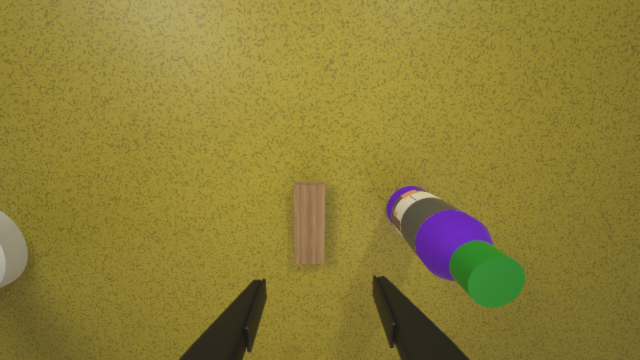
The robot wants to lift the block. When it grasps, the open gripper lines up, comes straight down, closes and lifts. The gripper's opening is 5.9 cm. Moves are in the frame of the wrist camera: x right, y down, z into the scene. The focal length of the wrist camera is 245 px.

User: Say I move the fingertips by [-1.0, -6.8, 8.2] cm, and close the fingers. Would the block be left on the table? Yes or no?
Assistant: Yes

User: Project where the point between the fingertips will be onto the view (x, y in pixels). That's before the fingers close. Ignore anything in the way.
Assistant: [308, 170]

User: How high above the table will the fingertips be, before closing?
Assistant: 0.3 cm

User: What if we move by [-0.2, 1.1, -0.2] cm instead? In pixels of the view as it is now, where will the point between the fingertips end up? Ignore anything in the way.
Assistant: [315, 307]

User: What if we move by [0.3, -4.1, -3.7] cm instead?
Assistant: [325, 224]
